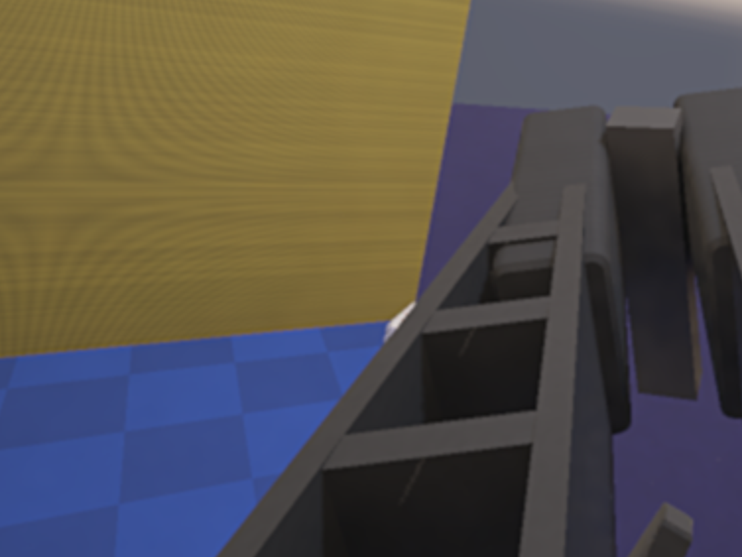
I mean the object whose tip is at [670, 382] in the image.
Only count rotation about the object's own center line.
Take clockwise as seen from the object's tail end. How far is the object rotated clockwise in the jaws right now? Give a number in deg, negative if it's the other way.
+17

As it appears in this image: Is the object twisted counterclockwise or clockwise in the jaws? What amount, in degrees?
Clockwise, 17 degrees

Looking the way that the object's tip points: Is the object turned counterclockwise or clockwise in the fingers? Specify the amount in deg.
Clockwise, 17 degrees
